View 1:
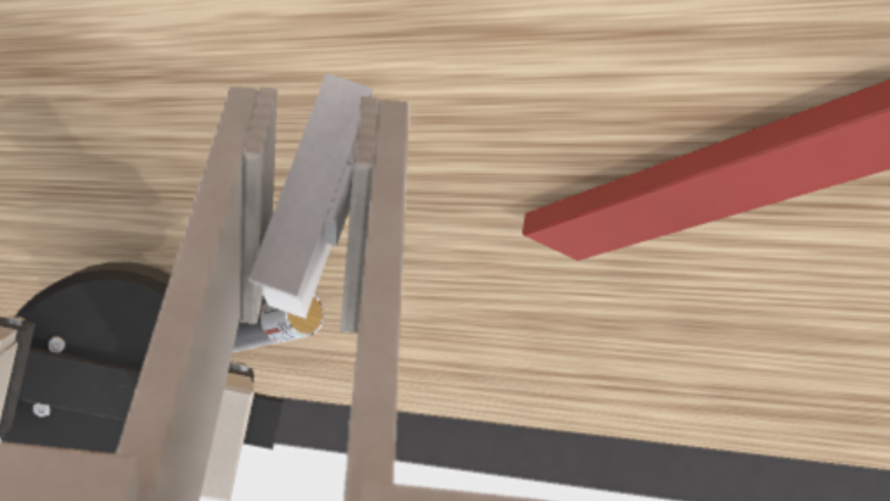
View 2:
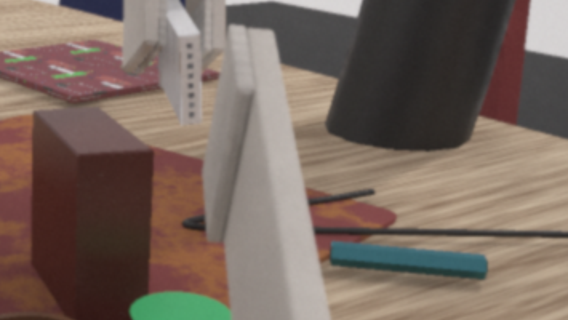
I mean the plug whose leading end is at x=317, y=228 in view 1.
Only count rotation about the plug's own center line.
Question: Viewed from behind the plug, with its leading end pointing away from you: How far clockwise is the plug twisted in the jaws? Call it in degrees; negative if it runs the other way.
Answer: 14
